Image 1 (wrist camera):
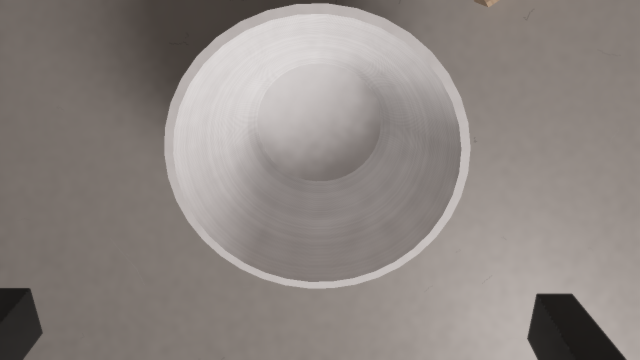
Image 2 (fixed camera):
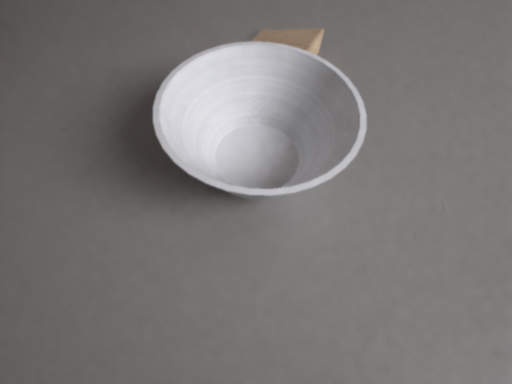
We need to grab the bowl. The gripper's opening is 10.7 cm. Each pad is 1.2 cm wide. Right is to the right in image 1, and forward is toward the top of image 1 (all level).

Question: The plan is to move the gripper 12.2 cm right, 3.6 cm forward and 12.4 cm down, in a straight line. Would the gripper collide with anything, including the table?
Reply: Yes

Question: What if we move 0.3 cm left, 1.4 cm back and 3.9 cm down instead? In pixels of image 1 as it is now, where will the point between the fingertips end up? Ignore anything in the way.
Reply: (284, 266)

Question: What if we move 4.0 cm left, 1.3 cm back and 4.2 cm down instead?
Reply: (161, 256)

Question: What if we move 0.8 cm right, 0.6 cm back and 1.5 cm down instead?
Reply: (320, 295)

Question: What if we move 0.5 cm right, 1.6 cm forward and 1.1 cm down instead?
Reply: (305, 225)
